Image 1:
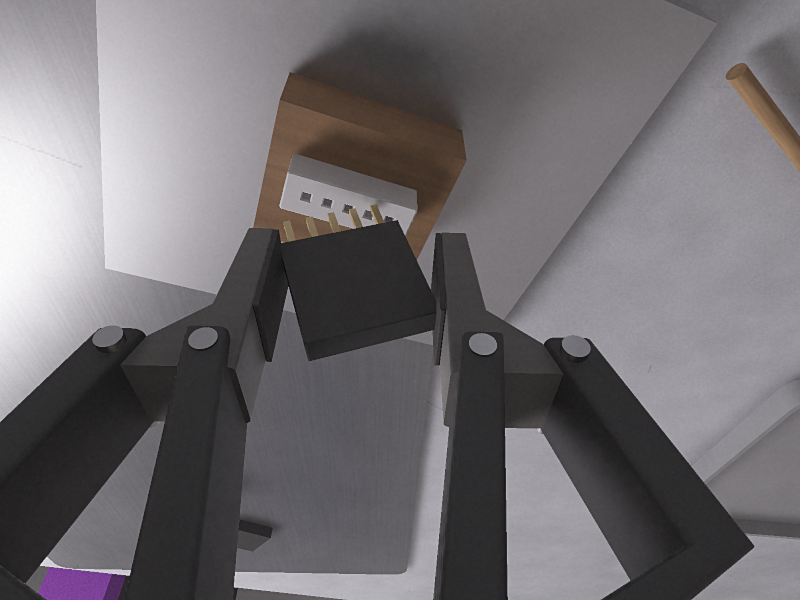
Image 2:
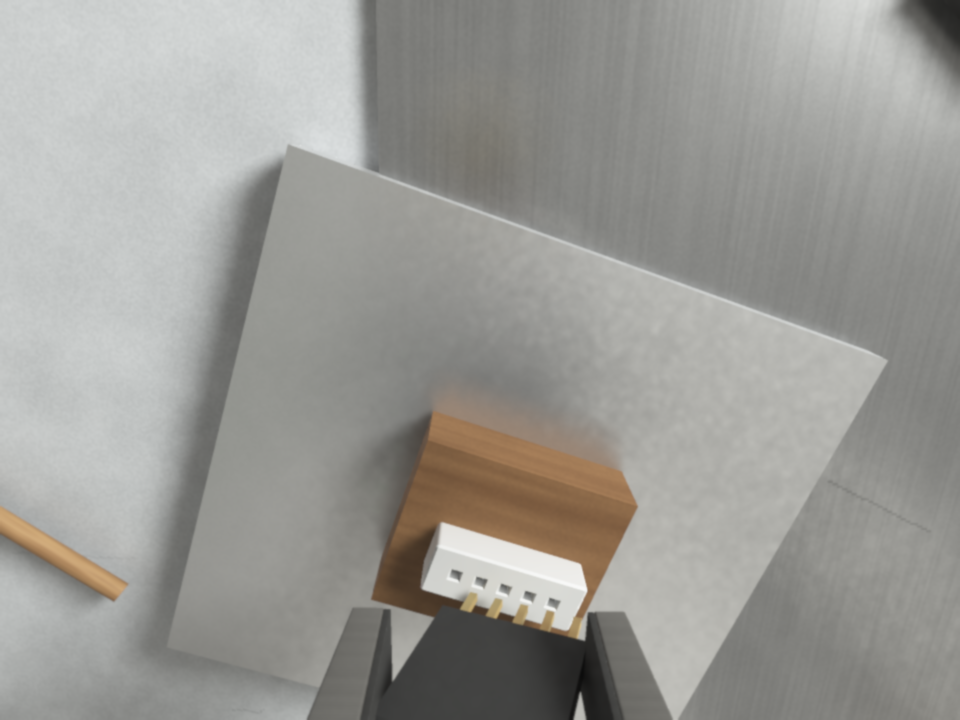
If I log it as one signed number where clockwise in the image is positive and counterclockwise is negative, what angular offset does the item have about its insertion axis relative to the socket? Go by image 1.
-18°

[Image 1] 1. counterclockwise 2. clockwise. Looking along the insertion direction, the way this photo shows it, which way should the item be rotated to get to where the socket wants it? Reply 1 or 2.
2

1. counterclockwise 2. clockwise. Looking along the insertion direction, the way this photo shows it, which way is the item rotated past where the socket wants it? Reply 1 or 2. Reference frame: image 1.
1

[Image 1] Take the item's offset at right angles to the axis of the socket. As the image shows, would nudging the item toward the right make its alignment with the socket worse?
No

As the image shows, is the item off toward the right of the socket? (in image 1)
No

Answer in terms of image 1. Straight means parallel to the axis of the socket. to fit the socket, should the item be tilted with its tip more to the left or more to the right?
right

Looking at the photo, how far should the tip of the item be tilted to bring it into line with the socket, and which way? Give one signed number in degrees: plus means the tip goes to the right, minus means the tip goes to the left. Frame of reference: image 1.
20°

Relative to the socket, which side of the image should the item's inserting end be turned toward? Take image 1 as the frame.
Right

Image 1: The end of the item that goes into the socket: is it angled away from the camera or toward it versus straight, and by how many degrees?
Toward the camera, 2°
